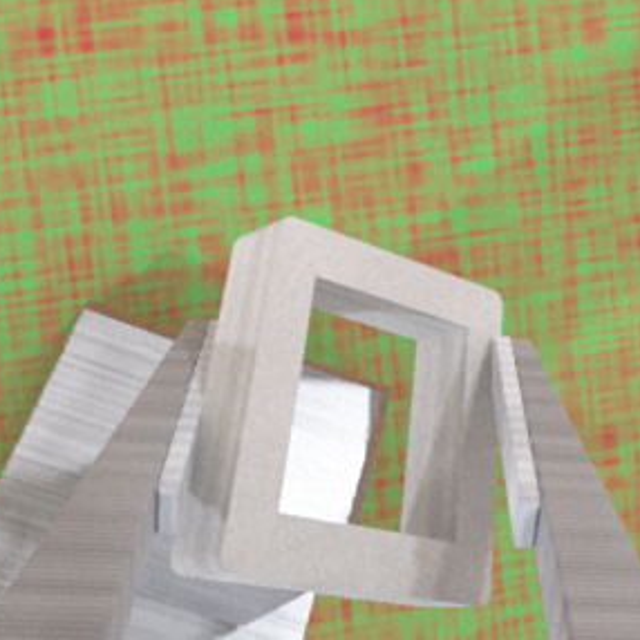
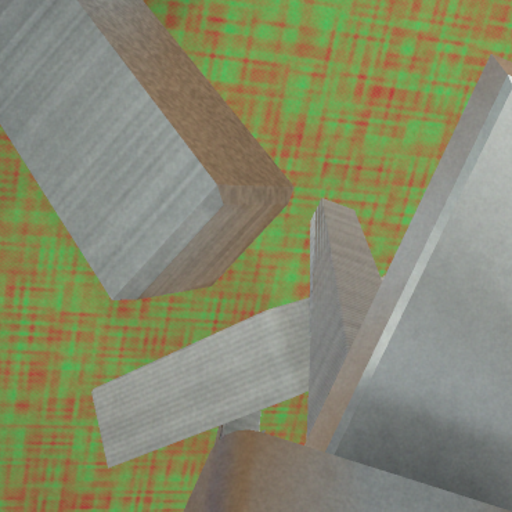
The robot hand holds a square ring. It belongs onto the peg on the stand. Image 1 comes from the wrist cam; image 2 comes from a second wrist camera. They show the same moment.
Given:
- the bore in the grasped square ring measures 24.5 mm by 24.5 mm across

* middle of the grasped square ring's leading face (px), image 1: (332, 419)
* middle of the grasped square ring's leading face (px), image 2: (260, 325)
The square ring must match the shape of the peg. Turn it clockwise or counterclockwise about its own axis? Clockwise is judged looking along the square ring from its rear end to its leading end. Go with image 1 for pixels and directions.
clockwise
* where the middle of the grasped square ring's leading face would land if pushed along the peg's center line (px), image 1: (303, 445)
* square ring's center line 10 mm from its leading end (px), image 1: (383, 409)
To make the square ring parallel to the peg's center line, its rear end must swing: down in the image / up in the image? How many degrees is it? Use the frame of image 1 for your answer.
up, 5 degrees
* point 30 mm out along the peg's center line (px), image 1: (360, 375)
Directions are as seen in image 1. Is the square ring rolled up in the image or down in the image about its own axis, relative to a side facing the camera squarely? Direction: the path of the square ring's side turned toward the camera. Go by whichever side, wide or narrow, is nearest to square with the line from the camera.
up
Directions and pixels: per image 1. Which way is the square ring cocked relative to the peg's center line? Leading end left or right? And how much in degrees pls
left, 21 degrees
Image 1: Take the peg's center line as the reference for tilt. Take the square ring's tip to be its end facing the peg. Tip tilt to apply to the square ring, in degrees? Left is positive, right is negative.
-21°
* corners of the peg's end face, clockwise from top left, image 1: (248, 344), (380, 393), (340, 547), (193, 498)
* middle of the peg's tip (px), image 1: (292, 442)
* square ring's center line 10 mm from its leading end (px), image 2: (281, 394)
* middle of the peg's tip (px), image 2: (216, 248)
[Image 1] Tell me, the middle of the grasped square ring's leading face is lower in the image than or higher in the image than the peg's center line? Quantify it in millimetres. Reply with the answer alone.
lower, 0.3 mm
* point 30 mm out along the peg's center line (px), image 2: (335, 412)
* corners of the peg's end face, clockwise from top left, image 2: (223, 204), (288, 204), (211, 286), (136, 299)
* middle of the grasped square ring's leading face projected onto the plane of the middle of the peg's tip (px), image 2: (210, 255)
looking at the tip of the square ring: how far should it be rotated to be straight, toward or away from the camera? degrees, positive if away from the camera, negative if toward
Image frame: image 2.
+10°
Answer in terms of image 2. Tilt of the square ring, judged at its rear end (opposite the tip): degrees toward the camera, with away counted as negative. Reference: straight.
-10°
